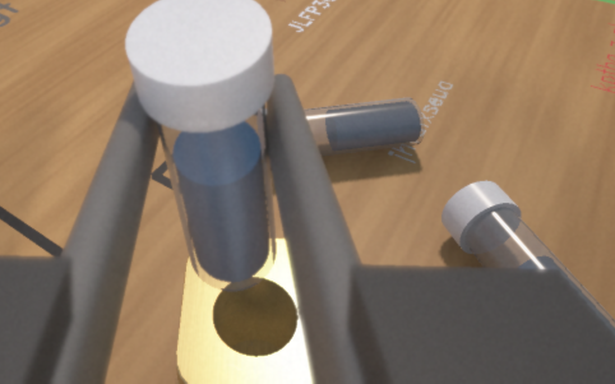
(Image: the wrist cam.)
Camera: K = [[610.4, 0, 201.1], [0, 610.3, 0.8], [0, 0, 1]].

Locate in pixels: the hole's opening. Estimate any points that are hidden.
x=255, y=314
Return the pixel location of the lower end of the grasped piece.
x=233, y=250
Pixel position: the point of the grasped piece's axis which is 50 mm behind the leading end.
x=202, y=61
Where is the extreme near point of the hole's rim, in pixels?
x=256, y=356
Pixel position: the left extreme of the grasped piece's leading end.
x=194, y=252
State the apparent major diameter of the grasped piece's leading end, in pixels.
79 px
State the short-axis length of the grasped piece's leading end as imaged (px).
73 px
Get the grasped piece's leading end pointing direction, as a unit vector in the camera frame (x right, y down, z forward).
[0.12, 0.79, 0.60]
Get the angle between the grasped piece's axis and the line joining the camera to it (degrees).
30 degrees
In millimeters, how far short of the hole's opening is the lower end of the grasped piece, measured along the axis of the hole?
28.1 mm
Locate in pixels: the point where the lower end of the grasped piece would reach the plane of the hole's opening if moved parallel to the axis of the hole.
x=236, y=339
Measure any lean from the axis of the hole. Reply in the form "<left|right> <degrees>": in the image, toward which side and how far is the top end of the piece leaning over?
left 4
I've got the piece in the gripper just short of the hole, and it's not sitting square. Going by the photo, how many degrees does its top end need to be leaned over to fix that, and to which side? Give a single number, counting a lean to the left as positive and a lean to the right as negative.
-4°
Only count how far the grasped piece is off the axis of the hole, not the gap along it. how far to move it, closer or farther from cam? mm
farther, 5.8 mm
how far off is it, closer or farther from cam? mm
closer, 5.8 mm
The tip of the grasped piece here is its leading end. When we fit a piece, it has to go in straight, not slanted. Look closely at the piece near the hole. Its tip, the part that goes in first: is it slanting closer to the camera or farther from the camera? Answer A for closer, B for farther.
B
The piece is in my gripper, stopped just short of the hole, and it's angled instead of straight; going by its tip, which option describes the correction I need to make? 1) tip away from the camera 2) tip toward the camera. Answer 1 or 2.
2
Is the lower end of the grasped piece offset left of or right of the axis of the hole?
left
